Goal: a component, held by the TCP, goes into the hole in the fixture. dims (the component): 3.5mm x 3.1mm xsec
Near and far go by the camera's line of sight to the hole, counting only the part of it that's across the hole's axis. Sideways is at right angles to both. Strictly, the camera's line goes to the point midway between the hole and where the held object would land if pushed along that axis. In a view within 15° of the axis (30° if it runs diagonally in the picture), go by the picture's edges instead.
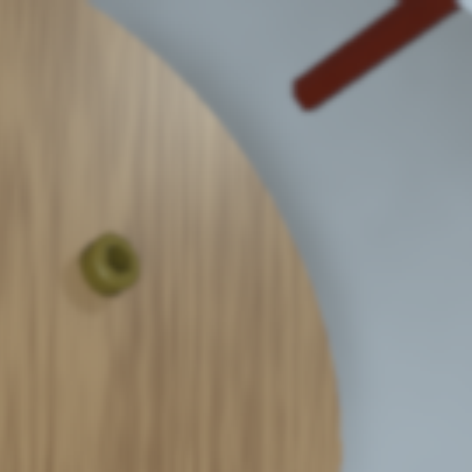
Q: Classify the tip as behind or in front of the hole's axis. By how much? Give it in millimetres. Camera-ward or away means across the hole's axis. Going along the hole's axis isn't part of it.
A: In front, 3.0 mm
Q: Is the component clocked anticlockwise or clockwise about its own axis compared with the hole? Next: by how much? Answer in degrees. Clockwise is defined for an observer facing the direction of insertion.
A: Hard to tell from this view: somewhere between 6 degrees clockwise and 33 degrees anticlockwise. A closer look or another angle would help.
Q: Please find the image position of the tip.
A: (303, 96)
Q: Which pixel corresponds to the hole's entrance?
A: (118, 259)
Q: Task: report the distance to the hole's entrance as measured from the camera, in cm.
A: 17.8 cm
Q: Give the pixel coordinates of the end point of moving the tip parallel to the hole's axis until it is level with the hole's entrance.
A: (90, 249)
